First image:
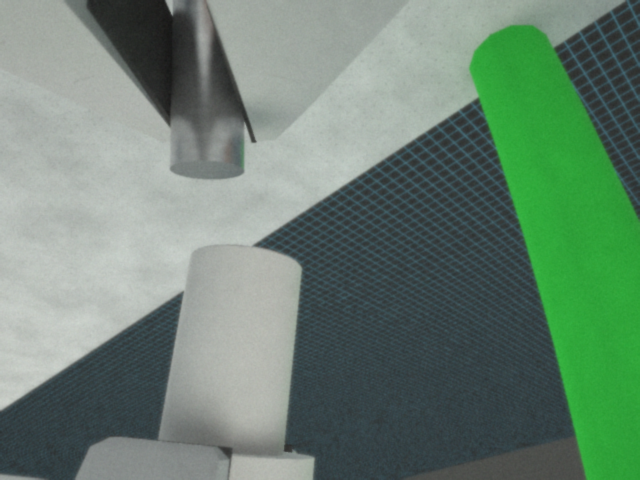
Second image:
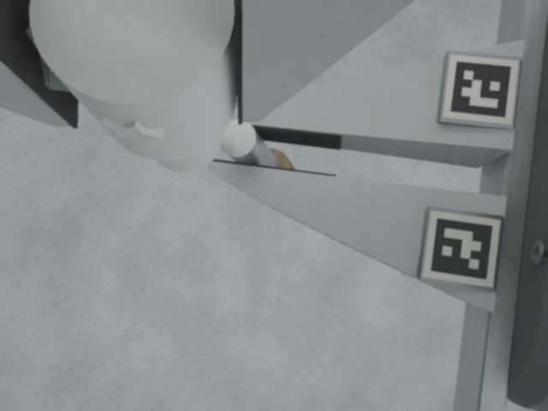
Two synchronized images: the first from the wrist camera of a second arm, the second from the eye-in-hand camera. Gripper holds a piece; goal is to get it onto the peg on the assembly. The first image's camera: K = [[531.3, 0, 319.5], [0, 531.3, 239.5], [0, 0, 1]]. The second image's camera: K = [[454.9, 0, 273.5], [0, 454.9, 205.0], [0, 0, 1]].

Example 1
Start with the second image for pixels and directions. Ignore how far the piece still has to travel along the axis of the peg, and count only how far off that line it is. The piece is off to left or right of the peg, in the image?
Left
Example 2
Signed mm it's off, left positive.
8.9 mm
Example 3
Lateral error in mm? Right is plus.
-8.9 mm
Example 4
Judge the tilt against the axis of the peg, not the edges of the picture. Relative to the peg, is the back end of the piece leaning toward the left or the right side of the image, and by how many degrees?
Toward the right side, 12.8 degrees
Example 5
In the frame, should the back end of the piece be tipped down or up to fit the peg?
down
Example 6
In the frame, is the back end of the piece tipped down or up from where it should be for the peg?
up
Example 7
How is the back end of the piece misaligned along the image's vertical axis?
Tilted up
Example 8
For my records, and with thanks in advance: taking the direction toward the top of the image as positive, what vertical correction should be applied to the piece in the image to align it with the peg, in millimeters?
+2.6 mm
